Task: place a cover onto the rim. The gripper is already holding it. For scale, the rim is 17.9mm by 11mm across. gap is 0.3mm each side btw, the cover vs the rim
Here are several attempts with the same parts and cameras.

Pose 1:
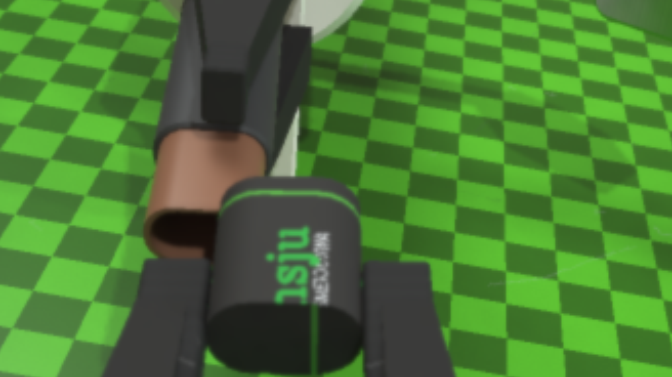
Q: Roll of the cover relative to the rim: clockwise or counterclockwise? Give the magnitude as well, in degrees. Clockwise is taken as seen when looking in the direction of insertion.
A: counterclockwise, 3°
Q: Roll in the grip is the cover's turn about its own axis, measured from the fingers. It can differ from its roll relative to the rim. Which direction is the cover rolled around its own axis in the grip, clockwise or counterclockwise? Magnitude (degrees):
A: 0°
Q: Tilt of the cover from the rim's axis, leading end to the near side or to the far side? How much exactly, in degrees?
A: near side, 3°
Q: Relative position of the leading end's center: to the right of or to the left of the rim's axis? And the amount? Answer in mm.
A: right, 13.2 mm
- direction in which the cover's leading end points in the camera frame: [0.00, -0.71, 0.70]

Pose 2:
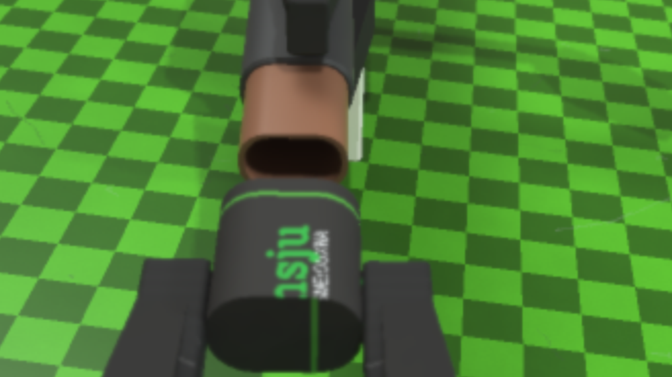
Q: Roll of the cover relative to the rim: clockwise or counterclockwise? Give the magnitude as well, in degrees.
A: 0°
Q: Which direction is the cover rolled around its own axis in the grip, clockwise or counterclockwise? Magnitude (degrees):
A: 0°
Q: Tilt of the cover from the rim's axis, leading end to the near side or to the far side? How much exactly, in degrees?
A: 0°
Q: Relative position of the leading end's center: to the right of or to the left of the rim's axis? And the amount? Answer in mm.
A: 0.0 mm
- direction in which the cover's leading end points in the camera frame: [0.00, -0.67, 0.74]

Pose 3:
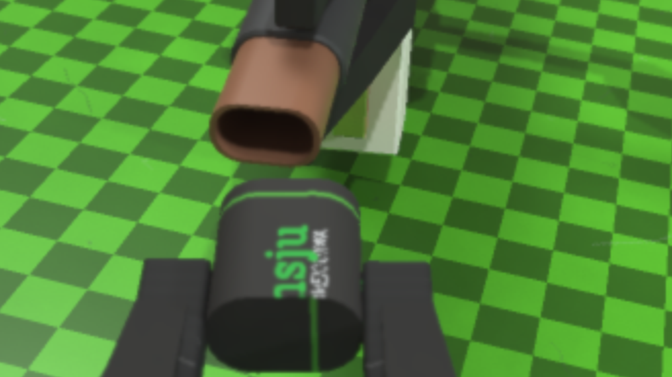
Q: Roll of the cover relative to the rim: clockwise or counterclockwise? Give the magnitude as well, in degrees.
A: counterclockwise, 2°
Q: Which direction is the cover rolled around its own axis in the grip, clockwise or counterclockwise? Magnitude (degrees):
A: counterclockwise, 1°
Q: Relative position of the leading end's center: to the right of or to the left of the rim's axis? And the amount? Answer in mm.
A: right, 7.5 mm
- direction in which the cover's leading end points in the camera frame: [0.00, -0.67, 0.74]

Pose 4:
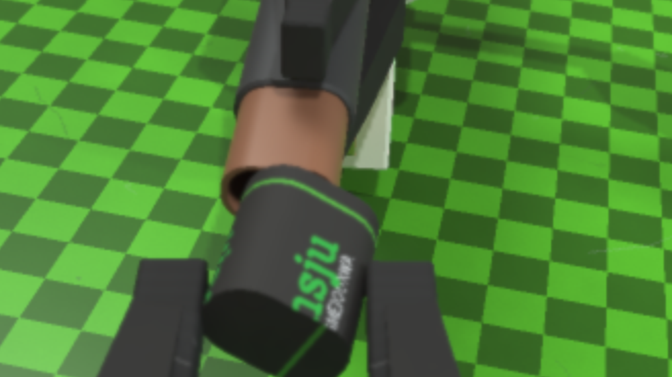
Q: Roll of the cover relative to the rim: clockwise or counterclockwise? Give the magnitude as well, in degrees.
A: clockwise, 29°
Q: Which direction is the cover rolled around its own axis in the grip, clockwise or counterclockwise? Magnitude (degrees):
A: clockwise, 28°
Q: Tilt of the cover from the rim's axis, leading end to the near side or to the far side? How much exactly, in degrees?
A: near side, 3°
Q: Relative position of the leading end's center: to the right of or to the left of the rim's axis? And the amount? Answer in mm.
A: right, 5.4 mm
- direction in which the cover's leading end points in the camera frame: [0.17, -0.71, 0.68]
